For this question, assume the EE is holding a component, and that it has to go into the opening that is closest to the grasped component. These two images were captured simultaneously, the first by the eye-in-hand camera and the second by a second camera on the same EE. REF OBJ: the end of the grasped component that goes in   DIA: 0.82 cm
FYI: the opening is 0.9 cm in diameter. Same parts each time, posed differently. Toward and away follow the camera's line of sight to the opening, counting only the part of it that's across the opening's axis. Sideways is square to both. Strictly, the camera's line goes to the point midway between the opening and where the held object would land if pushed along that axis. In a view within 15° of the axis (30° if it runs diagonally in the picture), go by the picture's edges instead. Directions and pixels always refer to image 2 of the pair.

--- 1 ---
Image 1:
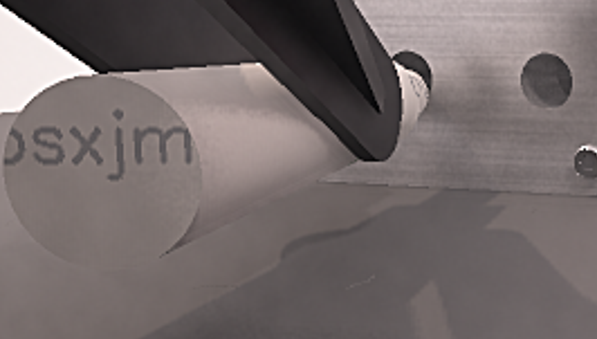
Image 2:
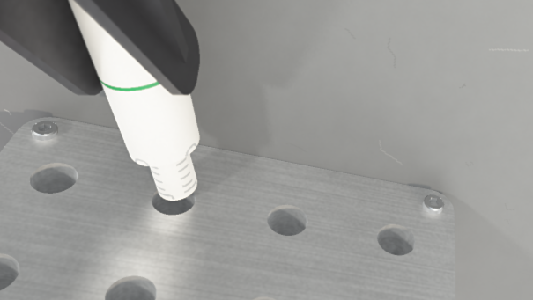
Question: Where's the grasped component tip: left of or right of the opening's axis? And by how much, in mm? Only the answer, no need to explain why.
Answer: Right, 1 mm
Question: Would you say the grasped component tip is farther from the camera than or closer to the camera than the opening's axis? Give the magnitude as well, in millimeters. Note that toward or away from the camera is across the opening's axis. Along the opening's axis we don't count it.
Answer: Farther, 2 mm
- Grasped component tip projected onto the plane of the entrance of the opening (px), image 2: [178, 191]
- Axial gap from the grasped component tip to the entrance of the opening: 1 mm

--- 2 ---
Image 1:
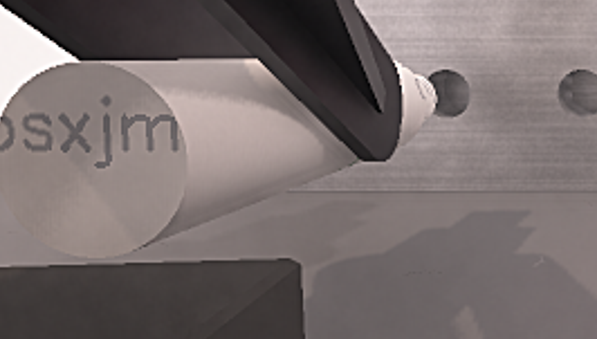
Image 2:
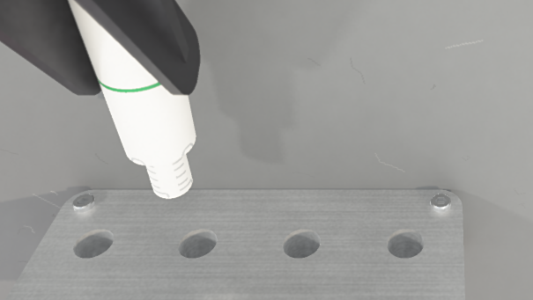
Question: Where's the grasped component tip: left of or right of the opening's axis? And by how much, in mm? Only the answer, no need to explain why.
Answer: Left, 1 mm
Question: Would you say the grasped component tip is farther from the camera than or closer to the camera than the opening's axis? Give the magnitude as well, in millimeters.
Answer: Closer, 1 mm
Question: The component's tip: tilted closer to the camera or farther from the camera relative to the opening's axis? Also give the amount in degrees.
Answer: Farther, 2°
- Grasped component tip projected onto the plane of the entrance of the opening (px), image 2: [192, 247]
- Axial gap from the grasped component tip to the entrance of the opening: 21 mm

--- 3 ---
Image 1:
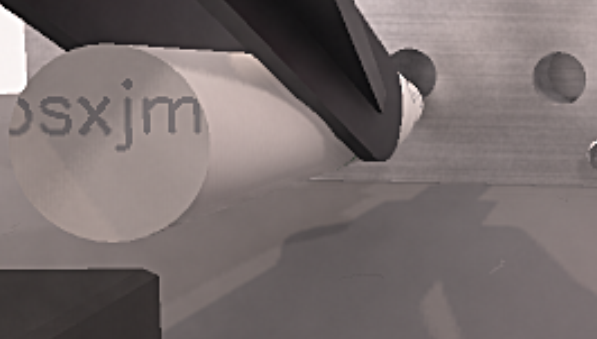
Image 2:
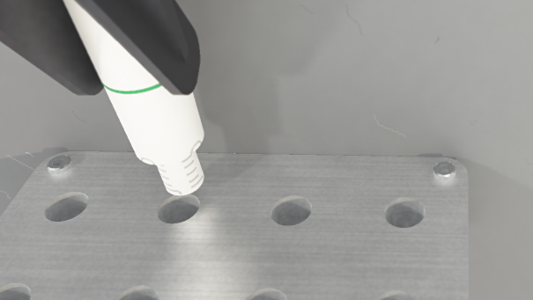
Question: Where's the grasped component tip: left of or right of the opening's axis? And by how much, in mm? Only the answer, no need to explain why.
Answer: Right, 3 mm
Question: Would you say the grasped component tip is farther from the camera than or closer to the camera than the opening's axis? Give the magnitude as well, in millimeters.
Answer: Farther, 4 mm
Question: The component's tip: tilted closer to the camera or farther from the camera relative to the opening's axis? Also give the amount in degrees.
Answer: Farther, 3°
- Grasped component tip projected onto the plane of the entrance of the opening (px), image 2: [188, 193]
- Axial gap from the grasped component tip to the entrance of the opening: 4 mm

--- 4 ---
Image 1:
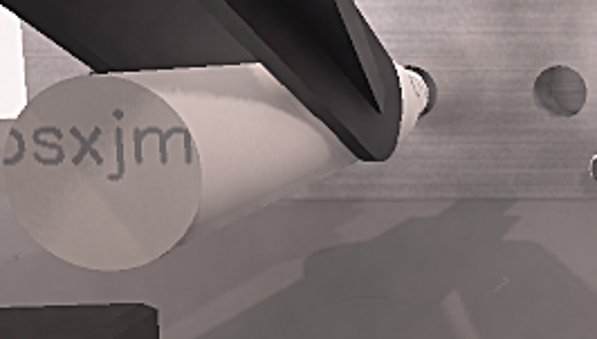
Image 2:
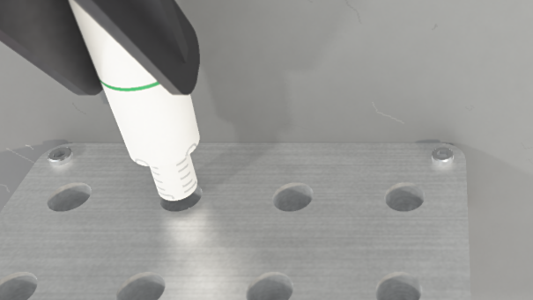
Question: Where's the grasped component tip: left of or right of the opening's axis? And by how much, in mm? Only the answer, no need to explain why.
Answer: 0 mm
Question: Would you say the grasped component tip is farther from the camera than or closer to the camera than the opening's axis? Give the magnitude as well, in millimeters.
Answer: 0 mm
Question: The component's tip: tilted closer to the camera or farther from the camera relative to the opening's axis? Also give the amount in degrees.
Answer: 0°
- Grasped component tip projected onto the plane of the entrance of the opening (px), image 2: [181, 196]
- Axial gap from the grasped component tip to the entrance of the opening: 3 mm

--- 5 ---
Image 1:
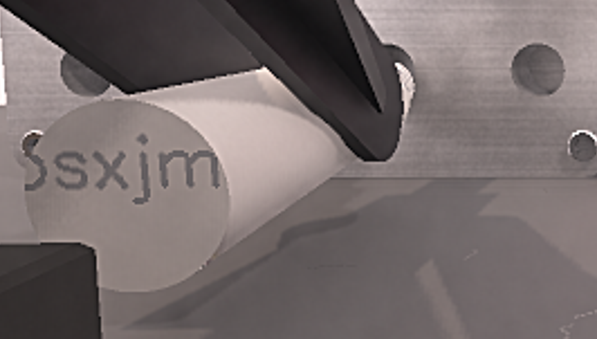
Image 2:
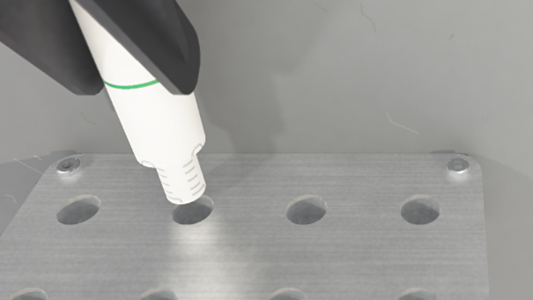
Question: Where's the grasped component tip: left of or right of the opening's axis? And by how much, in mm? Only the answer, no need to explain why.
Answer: 0 mm
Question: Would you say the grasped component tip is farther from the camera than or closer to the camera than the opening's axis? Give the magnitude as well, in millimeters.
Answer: Farther, 3 mm
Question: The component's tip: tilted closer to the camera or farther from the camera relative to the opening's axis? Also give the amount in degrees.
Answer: Closer, 4°
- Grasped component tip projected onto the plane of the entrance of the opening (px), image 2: [189, 201]
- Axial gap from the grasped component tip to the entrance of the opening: 3 mm

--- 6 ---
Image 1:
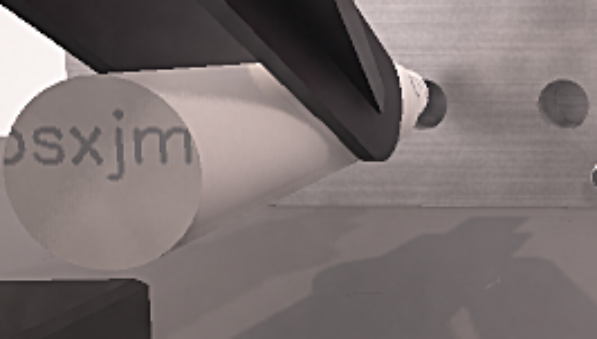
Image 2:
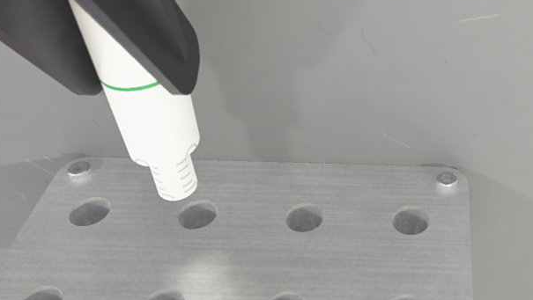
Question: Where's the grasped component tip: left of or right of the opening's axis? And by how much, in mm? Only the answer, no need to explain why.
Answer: Left, 2 mm
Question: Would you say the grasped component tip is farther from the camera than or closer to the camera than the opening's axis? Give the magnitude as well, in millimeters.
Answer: Closer, 2 mm
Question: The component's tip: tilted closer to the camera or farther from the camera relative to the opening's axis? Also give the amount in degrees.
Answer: Closer, 2°
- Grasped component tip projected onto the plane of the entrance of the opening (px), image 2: [187, 222]
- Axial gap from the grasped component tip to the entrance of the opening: 12 mm
